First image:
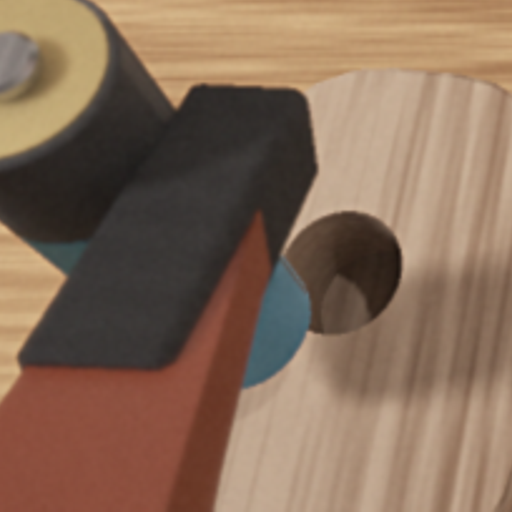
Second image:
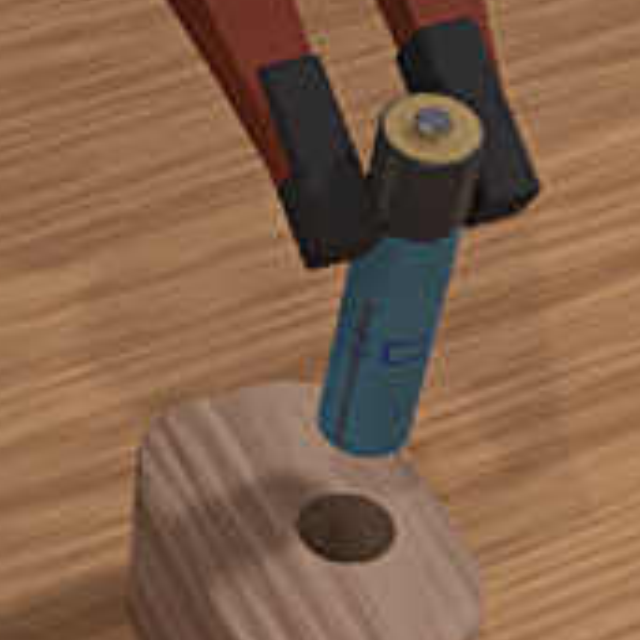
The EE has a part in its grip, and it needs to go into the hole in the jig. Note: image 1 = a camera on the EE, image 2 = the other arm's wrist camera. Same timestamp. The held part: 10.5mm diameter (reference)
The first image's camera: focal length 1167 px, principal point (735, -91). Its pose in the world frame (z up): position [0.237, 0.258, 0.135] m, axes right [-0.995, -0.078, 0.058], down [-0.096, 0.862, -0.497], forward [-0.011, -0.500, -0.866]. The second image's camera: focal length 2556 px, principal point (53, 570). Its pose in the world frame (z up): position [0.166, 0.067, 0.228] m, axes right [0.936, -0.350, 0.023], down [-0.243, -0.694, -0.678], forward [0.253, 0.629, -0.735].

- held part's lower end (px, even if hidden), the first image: (244, 324)
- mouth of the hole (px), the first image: (340, 271)
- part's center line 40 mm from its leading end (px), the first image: (39, 106)
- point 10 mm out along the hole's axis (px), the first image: (312, 243)
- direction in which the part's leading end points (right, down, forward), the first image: [-0.07, 0.58, 0.81]
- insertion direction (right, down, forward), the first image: [-0.06, 0.50, 0.87]
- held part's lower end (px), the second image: (363, 424)
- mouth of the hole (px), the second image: (346, 528)
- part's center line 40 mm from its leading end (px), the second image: (425, 158)
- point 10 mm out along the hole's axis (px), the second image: (356, 464)
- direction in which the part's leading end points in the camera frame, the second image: [-0.05, 0.61, 0.79]
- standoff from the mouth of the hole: 9 mm
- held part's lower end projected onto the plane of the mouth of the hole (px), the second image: (355, 479)
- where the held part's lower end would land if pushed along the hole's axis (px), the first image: (274, 343)

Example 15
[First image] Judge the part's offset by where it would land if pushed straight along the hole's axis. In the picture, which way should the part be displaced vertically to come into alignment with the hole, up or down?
Up

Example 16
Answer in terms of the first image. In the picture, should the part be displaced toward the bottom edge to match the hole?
No

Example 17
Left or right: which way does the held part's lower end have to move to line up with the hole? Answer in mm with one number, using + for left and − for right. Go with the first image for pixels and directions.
-5

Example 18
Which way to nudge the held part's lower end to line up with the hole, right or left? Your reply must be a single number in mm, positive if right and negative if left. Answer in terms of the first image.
5

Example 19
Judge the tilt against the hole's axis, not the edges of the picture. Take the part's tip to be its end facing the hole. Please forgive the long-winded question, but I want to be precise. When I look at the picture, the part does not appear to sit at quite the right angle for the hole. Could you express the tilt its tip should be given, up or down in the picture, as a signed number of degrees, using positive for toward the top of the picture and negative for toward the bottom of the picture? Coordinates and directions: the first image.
+6°

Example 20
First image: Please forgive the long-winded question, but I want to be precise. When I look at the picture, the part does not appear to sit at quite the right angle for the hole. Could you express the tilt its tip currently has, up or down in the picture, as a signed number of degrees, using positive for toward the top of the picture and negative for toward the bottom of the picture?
-6°

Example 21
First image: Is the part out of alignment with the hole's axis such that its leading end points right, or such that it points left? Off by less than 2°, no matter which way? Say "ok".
ok

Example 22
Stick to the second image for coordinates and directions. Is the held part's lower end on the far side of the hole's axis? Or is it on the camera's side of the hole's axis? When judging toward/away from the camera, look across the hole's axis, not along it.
far side

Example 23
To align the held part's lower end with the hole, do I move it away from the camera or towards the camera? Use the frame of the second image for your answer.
towards
